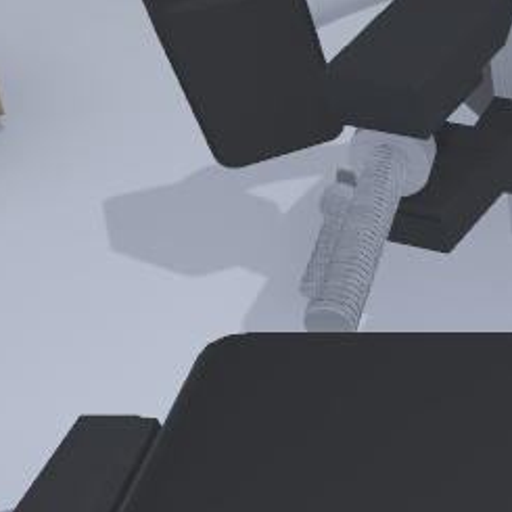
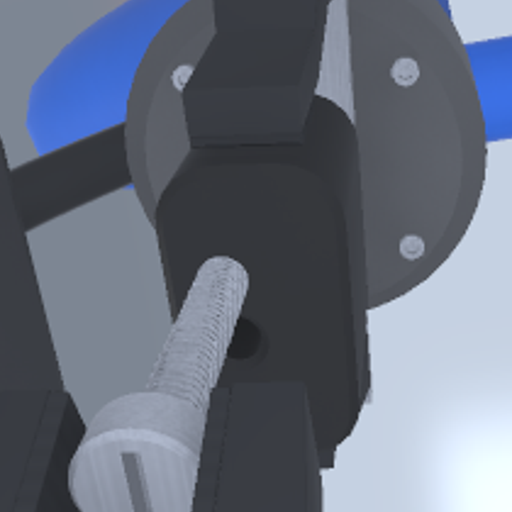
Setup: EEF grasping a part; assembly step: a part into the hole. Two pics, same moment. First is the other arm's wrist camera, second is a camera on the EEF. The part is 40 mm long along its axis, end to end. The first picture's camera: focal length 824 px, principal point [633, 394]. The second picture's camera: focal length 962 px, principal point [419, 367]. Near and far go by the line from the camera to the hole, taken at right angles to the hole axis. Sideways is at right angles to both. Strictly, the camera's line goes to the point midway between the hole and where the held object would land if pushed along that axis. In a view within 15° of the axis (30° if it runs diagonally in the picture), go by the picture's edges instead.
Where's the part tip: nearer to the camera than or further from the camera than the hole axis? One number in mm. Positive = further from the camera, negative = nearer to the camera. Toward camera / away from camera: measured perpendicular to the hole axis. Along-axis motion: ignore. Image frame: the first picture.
+7.4
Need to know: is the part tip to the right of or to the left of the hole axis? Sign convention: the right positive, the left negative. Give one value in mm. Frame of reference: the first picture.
-12.0
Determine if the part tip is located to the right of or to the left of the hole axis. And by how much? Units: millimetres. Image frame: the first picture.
12.0 mm left
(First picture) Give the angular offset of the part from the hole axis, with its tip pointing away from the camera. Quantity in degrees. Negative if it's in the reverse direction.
0.0
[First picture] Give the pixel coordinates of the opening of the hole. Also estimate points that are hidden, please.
[433, 382]
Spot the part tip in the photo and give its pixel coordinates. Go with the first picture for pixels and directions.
[329, 326]
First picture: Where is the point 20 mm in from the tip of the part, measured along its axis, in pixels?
[367, 222]
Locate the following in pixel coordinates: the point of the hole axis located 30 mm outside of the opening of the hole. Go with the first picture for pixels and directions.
[471, 212]
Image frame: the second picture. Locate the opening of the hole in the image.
[236, 342]
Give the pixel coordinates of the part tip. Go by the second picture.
[223, 279]
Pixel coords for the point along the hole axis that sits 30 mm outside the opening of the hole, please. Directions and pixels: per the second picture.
[191, 479]
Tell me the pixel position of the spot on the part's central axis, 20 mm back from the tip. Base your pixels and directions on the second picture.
[189, 366]
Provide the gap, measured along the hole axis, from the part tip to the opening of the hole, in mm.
10.6
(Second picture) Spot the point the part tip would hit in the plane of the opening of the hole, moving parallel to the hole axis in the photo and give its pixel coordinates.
[237, 243]
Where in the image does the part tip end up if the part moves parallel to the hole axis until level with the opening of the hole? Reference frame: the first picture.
[304, 395]
